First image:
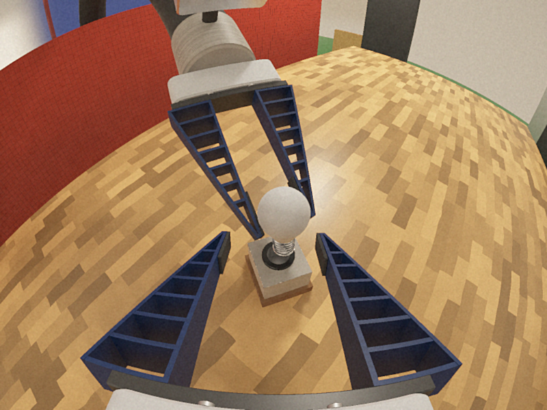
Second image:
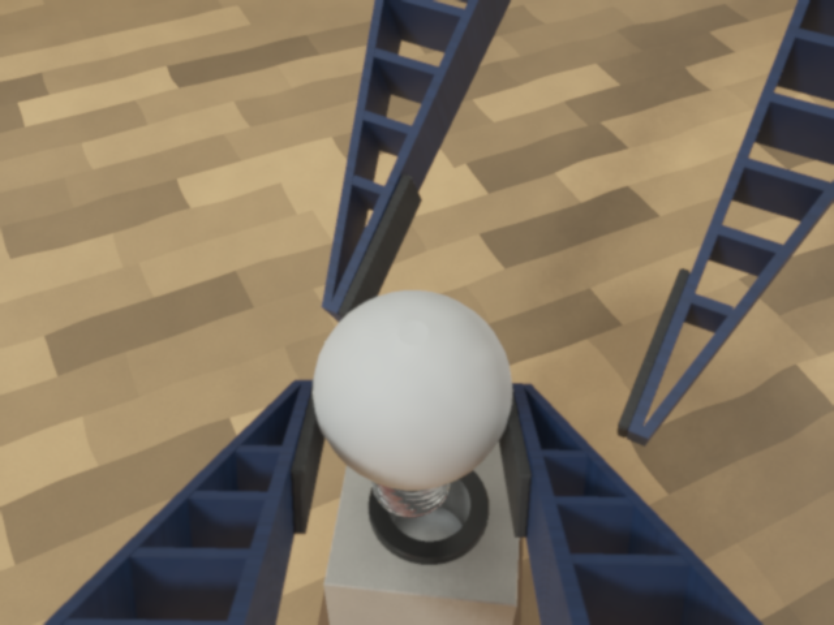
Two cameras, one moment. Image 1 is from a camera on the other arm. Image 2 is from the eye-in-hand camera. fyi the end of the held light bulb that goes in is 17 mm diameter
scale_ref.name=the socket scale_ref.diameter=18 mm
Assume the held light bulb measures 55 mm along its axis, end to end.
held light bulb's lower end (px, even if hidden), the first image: (283, 247)
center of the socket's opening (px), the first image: (278, 254)
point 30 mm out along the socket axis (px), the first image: (279, 232)
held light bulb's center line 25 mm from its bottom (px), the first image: (283, 226)
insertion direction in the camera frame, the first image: [-0.01, 0.64, 0.77]
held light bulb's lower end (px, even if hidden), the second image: (411, 482)
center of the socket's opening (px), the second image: (428, 502)
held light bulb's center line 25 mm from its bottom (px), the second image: (412, 424)
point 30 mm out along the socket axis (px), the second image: (433, 424)
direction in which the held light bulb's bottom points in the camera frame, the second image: [-0.01, 0.59, 0.81]
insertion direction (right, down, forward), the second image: [-0.02, 0.67, 0.75]
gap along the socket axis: 7.6 mm
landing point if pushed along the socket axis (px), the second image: (410, 500)
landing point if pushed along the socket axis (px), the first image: (283, 252)
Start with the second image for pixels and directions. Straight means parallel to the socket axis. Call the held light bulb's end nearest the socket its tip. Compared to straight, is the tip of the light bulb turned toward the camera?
No
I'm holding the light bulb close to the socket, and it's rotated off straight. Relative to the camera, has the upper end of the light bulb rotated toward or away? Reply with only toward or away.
toward
